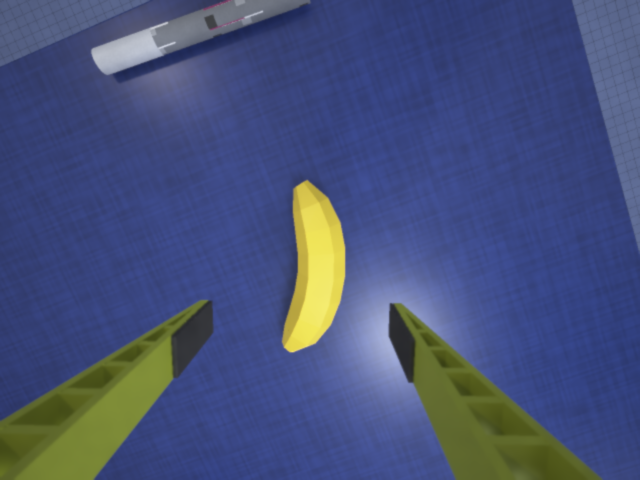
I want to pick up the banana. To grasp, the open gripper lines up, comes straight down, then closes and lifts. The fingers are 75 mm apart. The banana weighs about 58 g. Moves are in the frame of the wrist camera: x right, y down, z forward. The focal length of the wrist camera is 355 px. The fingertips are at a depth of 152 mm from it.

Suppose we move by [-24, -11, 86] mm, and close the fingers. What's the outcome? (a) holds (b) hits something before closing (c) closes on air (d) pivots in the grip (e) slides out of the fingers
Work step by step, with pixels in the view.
Open fingertips: [216, 272] and [327, 274]
Their height above the table: 18 mm
Way in: a finger hits the banana at [330, 279].
Answer: b

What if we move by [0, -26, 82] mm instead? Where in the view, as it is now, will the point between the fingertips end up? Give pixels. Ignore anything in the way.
[307, 250]

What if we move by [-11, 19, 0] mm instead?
[274, 362]

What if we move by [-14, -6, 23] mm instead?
[274, 295]

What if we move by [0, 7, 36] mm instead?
[304, 315]
